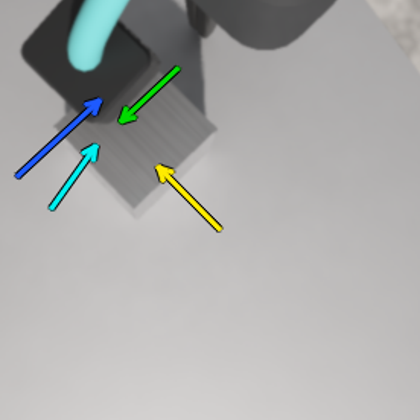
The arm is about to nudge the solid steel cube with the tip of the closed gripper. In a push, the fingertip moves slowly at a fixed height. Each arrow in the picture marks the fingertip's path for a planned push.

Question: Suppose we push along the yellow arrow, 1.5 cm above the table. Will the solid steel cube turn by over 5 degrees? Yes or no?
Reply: No
